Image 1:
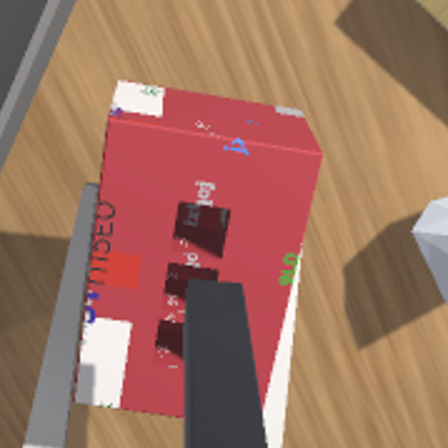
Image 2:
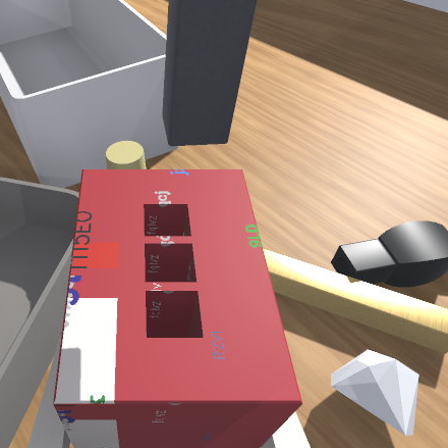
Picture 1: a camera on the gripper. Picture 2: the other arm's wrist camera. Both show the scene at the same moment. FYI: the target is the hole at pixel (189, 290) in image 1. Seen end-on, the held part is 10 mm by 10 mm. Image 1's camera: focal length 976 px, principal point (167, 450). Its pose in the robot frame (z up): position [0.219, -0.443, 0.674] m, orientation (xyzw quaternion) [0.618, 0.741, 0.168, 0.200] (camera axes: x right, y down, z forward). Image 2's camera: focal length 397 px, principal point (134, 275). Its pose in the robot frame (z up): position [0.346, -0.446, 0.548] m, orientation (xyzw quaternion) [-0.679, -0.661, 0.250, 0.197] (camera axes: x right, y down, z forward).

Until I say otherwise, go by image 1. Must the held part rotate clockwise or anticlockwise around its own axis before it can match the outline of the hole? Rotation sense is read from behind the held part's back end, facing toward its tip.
clockwise

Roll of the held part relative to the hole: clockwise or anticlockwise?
anticlockwise

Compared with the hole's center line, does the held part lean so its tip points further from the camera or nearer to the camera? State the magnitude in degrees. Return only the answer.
0°

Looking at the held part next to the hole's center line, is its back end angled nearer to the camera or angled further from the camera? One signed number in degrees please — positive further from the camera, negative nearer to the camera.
0
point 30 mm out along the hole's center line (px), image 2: (183, 139)
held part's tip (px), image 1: (212, 307)
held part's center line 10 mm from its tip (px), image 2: (201, 68)

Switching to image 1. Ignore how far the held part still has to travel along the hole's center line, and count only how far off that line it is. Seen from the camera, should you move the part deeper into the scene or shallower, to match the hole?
Deeper

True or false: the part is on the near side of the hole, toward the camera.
True
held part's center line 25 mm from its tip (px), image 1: (217, 365)
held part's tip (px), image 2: (193, 127)
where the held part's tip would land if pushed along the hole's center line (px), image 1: (208, 257)
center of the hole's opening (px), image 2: (169, 262)
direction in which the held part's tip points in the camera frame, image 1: [0.01, -0.50, 0.87]
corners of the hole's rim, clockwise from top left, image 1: (168, 262), (219, 269), (210, 317), (160, 309)
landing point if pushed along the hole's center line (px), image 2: (179, 235)
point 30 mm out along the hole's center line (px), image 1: (191, 349)
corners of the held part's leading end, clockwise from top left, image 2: (161, 113), (216, 110), (228, 143), (168, 146)

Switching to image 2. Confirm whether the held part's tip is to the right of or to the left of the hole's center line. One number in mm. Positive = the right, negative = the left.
1.5
